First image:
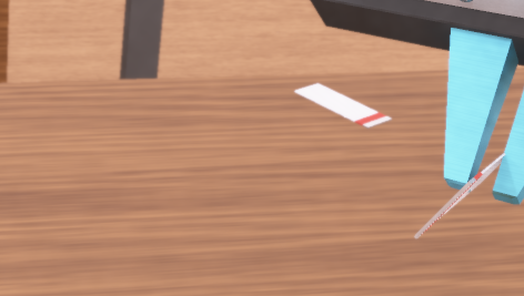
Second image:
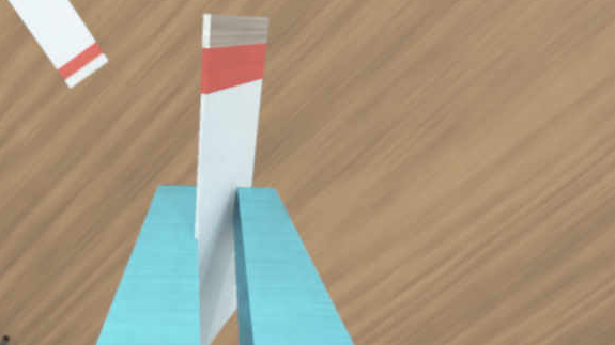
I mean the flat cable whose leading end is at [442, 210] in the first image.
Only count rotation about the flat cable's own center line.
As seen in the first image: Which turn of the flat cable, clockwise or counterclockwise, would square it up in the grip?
Counterclockwise
